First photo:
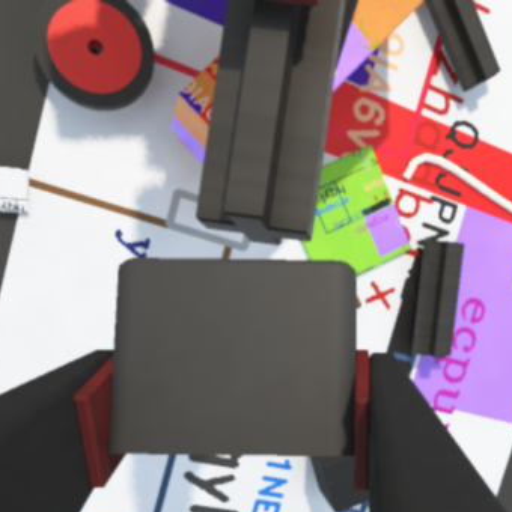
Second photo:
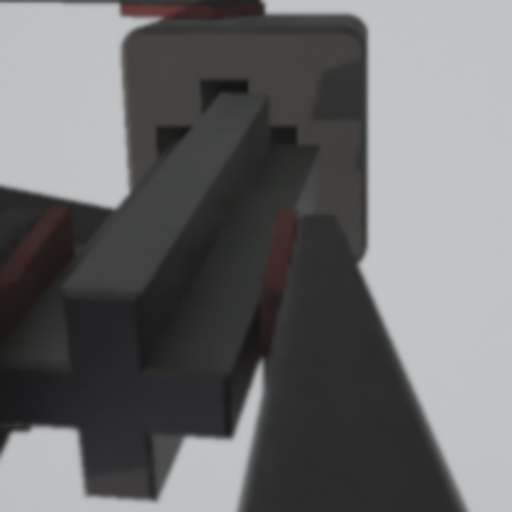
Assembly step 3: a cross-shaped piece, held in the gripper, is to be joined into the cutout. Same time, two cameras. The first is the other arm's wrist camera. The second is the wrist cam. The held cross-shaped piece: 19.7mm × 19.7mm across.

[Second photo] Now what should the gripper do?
Swing the cross-shaped piece's rear end 4 degrees right and 7 degrees toward the top of the picture, pivoting on its leading end. Shift the cross-shaped piece 4.2 mm left. Then push it straight in.
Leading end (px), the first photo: (254, 231)
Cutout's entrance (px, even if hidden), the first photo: (248, 281)
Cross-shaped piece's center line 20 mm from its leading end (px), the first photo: (270, 121)
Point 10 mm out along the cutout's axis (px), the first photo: (250, 223)
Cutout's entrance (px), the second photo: (226, 149)
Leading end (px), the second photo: (248, 164)
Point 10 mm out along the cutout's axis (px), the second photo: (216, 164)
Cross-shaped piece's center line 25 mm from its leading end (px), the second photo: (205, 237)
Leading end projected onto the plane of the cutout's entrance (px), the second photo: (256, 149)
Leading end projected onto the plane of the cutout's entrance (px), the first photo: (252, 286)
